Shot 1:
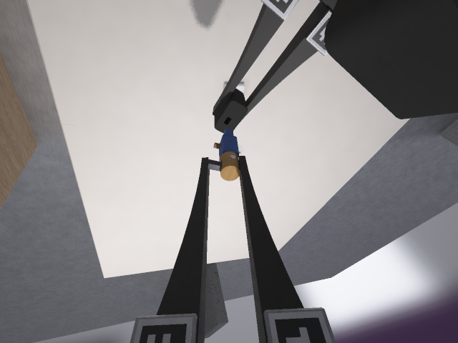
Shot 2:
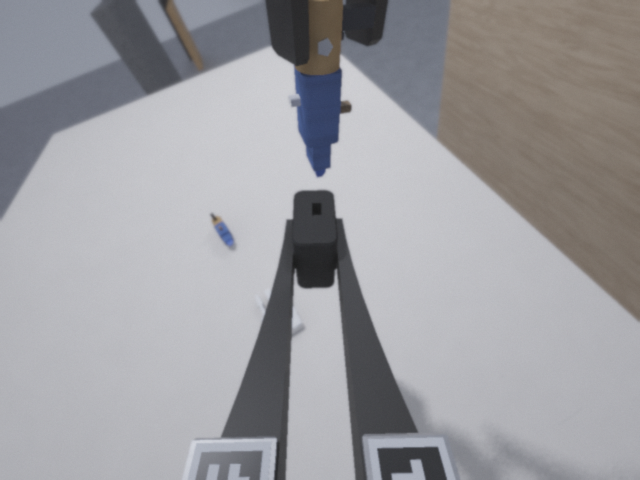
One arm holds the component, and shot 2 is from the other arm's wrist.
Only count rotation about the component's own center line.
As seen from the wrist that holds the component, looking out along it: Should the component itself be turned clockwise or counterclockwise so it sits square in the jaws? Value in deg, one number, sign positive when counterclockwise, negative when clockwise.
+19
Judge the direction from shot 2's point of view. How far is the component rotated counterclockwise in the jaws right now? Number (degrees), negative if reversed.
-19
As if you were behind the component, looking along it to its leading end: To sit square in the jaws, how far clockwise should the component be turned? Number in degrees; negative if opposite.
-19
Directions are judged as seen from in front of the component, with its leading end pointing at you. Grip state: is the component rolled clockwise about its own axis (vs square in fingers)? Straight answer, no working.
No
